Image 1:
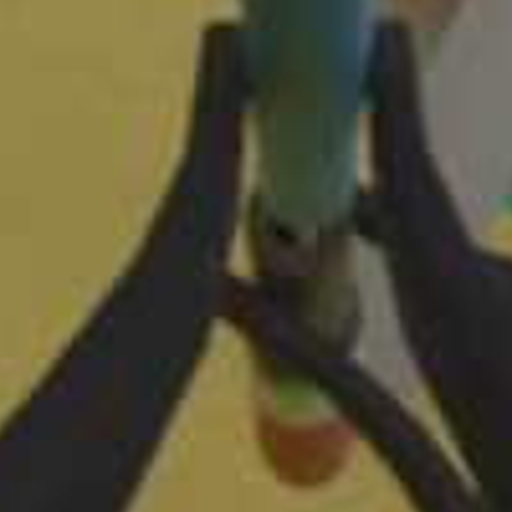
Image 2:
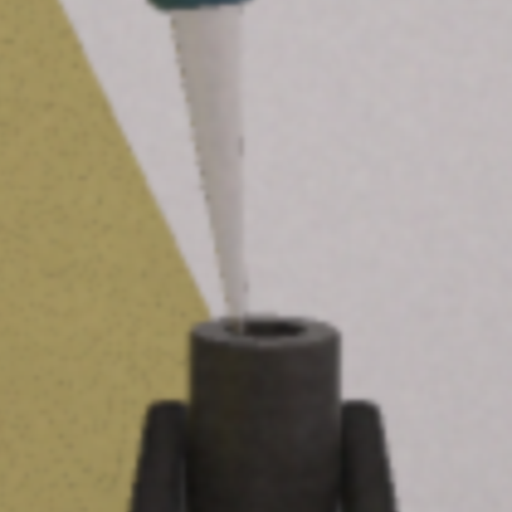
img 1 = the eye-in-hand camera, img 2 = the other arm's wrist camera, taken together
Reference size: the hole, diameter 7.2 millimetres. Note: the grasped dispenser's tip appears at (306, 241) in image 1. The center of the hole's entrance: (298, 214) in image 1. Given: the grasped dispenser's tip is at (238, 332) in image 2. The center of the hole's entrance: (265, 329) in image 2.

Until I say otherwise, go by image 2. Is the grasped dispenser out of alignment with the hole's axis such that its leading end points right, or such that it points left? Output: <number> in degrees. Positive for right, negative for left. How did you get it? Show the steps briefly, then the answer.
Leading end at (238, 332)
20 mm back along its center line: (214, 99)
If it were straight, that would be at (242, 97)
The difference has a component of 27.0 px left
At about 11.66 px/mm, that's 27.0 / 11.66 = 2.3 mm
Its rear end leans asin(2.3 / 20) = 7° that way, so its leading end points right
Answer: 7
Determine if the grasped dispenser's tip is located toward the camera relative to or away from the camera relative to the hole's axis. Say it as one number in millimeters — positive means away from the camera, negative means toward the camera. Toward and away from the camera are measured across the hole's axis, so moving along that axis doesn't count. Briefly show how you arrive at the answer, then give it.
Image 2: leading end at (238, 332), hole at (265, 329)
Image 1: leading end at (306, 241), hole at (298, 214)
Let g be the gap along the axis, d the offset away from image 2's camera, and s the offset to the right in image 2
s ≈ -2.3 mm
In image 2 it looks -0.3 mm out along the axis: 0.98 g + 0.2 d = -0.3
In image 1 it looks 0.8 mm across the axis (right is positive): -0.85 d + 0.53 s = 0.8
Solving: g = 0.2 mm, d = -2.4 mm
Answer: -2.4
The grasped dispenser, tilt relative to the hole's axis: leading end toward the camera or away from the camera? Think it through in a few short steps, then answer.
If it were straight, the grasped dispenser would be seen about 78° from end-on
It's seen about 74° from end-on
Its rear end leans 78 - 74 = 4° toward the camera, so its leading end points away from the camera
Answer: away
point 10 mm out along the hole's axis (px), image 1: (297, 179)
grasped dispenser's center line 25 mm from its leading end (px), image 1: (306, 186)
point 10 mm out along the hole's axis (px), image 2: (266, 214)
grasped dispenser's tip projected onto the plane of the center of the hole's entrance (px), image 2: (238, 334)
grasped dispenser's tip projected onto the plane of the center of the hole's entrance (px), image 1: (306, 242)
